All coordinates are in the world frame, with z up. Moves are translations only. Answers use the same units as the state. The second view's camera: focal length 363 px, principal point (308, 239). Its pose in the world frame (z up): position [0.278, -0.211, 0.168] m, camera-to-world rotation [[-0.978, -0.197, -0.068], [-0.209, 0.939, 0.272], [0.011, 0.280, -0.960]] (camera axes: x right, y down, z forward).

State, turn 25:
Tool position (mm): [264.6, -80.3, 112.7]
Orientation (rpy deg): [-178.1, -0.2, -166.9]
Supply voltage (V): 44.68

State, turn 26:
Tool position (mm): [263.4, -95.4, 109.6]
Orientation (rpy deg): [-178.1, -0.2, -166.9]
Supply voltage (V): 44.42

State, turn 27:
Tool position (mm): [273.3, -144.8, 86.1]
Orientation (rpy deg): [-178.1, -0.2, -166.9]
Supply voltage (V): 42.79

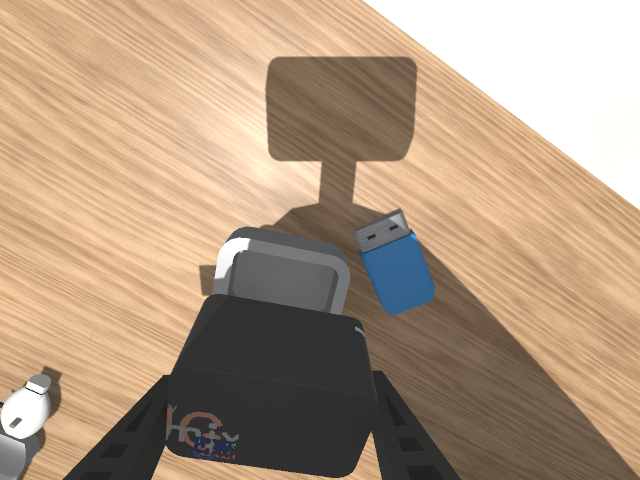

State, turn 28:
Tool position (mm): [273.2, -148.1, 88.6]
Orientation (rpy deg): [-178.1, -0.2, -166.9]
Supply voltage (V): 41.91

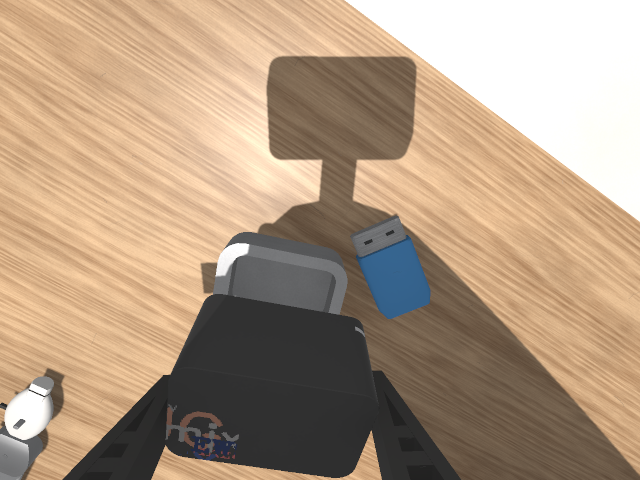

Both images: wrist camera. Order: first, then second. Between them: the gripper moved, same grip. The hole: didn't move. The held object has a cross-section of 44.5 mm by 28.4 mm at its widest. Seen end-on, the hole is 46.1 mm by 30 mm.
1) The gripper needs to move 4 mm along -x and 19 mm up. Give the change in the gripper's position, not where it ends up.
[-4.0, 0.0, 19.0]
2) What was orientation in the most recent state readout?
[-178.1, -0.2, -166.9]
